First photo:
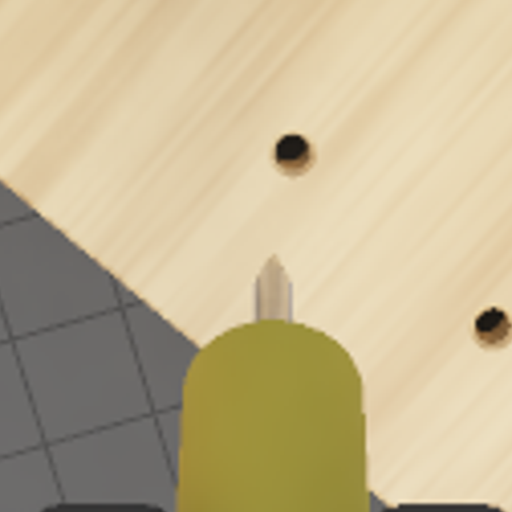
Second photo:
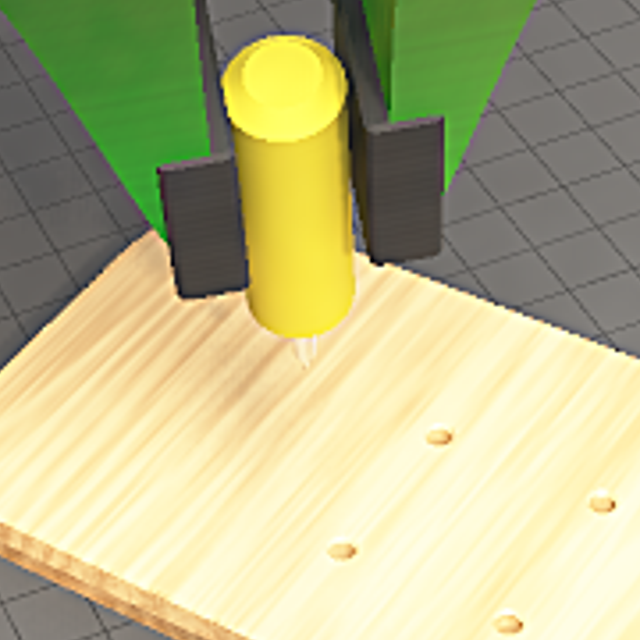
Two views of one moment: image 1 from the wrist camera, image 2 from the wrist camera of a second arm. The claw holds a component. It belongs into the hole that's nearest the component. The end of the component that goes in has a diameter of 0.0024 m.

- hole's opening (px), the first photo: (293, 152)
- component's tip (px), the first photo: (273, 255)
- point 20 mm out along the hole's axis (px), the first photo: (313, 206)
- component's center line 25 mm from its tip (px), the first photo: (273, 491)
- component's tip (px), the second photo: (306, 366)
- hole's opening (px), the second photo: (342, 548)
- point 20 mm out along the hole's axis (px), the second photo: (338, 419)
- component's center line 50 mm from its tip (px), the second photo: (283, 90)
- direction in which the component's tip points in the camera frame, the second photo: [0.10, 0.41, 0.91]
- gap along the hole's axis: 29.3 mm
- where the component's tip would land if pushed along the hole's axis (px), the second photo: (314, 560)
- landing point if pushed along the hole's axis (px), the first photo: (249, 169)
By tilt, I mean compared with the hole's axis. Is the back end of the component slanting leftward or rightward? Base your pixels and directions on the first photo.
It slants leftward.
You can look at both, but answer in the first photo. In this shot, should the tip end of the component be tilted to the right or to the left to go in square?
It should be tilted to the left.
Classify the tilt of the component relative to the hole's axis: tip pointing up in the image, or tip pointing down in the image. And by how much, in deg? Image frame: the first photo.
up, 19°
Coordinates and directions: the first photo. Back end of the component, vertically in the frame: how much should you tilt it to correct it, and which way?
19°, up
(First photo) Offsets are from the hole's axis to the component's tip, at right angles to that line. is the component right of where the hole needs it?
no
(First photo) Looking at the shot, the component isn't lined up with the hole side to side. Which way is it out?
Left
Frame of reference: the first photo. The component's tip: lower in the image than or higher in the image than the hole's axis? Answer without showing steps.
lower
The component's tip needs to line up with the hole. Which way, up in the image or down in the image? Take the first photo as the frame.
up
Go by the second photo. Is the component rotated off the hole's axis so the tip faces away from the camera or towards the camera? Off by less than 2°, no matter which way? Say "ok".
away
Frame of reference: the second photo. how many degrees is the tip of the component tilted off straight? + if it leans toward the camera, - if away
-19°
